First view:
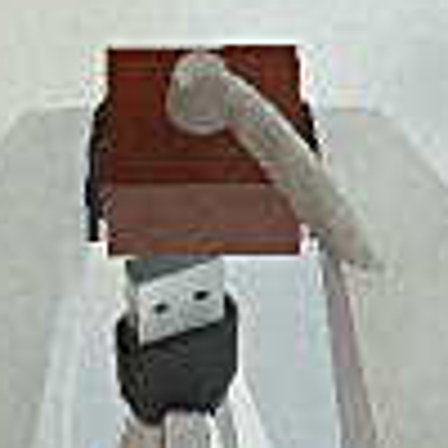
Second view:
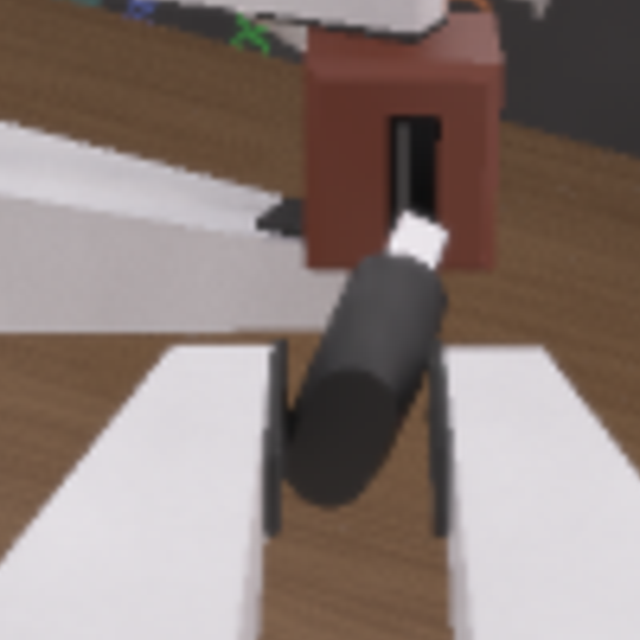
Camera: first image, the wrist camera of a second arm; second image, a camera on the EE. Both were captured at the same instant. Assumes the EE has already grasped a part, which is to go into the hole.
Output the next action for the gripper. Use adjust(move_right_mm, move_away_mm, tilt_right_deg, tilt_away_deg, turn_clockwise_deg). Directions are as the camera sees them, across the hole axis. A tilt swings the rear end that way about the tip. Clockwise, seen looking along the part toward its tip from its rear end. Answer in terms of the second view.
adjust(1.5, -3.5, 10, 1, -21)
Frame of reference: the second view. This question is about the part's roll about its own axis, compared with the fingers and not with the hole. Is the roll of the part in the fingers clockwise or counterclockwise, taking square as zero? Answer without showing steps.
clockwise
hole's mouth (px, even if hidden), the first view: x=201, y=185
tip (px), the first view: x=174, y=259
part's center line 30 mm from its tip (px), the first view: x=179, y=400
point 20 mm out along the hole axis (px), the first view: x=202, y=271
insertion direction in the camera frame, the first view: [0.01, -0.62, -0.78]
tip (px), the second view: x=400, y=276
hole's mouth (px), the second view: x=412, y=176
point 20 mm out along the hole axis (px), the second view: x=417, y=265
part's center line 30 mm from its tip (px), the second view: x=340, y=438
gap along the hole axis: 15 mm
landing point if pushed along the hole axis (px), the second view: x=398, y=210
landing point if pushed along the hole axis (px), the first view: x=171, y=195
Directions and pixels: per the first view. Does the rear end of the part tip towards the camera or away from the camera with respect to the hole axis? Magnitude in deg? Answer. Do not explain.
towards, 10 degrees
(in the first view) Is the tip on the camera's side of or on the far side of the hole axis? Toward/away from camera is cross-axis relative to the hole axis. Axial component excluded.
camera's side
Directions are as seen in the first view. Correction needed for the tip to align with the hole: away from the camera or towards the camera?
away
